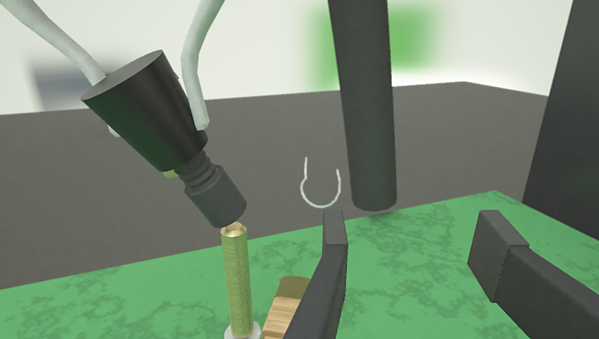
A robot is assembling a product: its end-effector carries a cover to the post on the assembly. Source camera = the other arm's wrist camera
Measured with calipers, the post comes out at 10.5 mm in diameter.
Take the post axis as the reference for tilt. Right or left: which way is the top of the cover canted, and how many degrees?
Left, 26.1 degrees
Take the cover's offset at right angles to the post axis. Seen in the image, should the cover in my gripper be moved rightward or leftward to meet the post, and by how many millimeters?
Rightward, 1 mm
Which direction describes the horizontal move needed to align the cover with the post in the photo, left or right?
Right
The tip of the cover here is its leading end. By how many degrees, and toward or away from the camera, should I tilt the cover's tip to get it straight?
8.4 degrees, toward the camera.
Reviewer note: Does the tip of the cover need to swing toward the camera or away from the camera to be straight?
The tip needs to swing 8.4° toward the camera.
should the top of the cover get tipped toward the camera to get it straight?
no
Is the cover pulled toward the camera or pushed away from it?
pushed
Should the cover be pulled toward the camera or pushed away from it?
pulled
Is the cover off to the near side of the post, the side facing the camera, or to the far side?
far
